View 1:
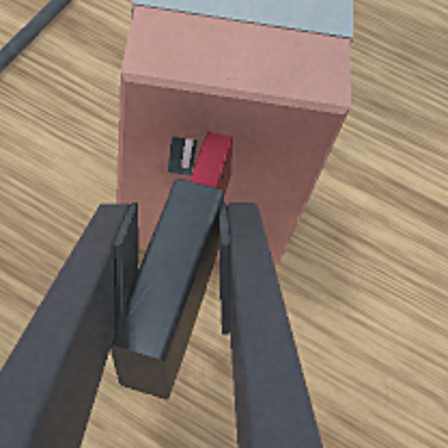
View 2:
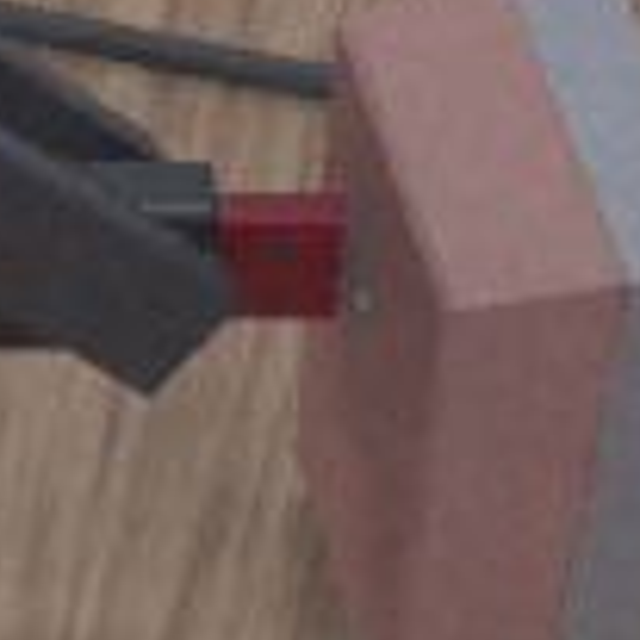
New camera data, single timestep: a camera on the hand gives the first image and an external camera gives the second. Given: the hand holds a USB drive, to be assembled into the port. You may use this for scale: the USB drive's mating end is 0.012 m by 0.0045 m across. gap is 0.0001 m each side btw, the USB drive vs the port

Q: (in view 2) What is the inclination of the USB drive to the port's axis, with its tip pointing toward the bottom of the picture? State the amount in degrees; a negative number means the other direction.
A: 9
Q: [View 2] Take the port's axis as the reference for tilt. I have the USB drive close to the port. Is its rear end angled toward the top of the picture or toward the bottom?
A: Top
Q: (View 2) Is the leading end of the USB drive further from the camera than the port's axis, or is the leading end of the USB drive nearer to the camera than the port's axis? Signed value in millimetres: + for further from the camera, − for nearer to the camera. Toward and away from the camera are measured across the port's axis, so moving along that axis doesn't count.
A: -10.2
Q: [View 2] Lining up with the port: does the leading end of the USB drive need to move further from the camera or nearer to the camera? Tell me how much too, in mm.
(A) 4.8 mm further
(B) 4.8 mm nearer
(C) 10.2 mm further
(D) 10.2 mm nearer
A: C
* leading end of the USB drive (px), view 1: (220, 154)
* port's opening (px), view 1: (181, 156)
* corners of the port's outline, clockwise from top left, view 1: (171, 136), (197, 140), (191, 175), (166, 172)
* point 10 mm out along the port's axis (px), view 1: (175, 203)
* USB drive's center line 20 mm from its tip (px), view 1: (185, 250)
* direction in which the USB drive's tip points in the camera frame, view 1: [0.29, -0.77, 0.57]
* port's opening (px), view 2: (350, 259)
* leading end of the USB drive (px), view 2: (339, 257)
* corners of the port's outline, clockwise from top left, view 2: (349, 196), (362, 232), (351, 321), (339, 285)
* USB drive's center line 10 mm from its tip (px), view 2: (231, 257)
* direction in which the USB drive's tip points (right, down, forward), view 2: [1.00, 0.00, -0.02]
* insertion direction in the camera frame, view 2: [0.98, -0.17, 0.07]
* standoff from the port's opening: 3.5 mm
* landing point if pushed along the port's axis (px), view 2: (375, 251)
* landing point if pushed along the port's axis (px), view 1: (221, 138)
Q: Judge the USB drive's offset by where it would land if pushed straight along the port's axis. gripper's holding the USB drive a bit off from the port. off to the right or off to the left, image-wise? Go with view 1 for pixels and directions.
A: to the right
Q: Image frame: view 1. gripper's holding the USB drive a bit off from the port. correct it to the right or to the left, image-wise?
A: to the left
